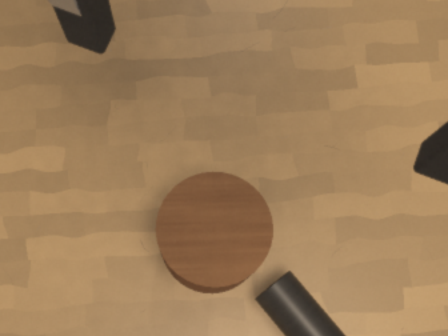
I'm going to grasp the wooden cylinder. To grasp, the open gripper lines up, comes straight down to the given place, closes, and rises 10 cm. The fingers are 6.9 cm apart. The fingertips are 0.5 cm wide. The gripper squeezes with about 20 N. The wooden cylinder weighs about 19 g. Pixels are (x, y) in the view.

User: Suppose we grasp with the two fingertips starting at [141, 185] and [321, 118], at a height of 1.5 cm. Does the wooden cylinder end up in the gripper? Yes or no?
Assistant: No
